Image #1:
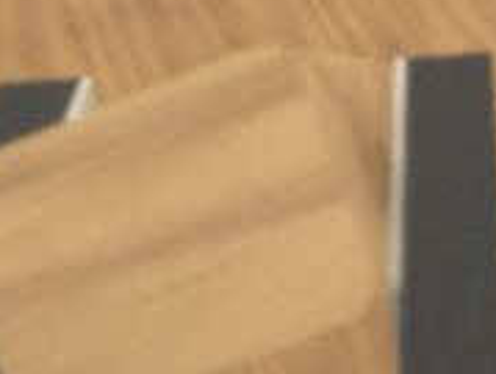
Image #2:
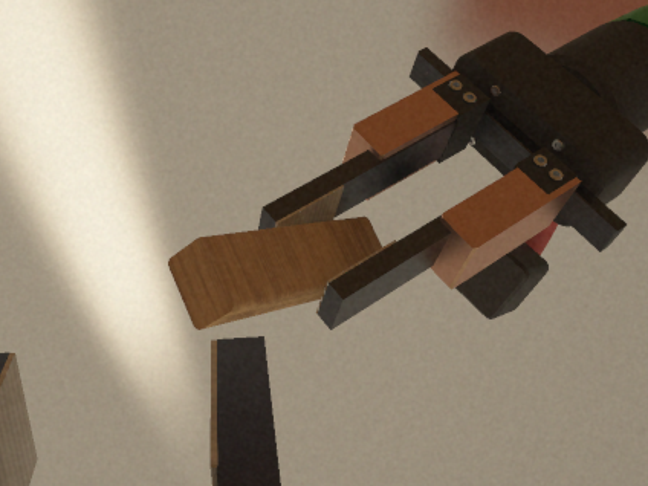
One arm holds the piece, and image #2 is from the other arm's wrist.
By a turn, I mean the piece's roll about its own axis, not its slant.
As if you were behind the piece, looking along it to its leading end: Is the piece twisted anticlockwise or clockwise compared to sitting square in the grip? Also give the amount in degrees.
anticlockwise, 18°

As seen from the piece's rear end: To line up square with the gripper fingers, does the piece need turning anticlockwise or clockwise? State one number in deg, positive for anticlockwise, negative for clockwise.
-18
